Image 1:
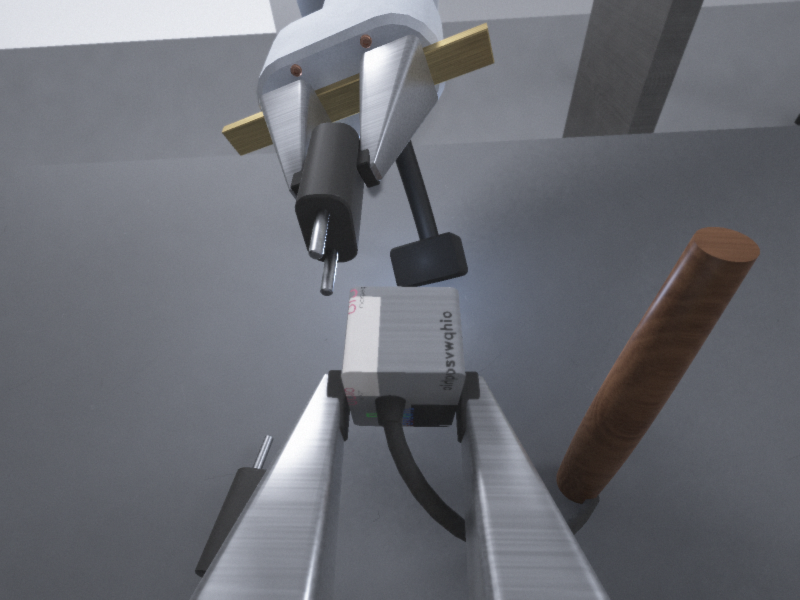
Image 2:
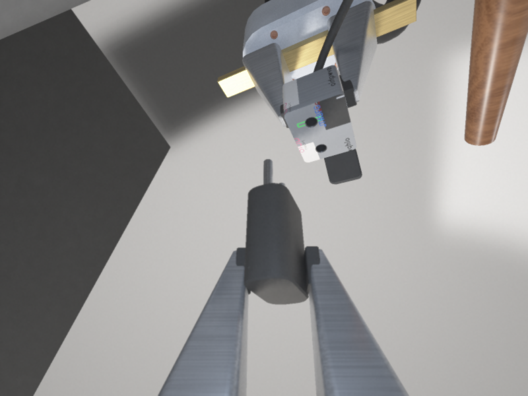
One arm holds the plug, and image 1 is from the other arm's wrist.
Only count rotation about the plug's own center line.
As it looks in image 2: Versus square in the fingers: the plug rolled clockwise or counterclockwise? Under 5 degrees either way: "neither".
counterclockwise

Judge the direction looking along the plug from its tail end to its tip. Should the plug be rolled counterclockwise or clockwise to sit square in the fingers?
clockwise

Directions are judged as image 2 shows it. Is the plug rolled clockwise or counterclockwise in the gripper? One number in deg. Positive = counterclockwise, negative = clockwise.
19
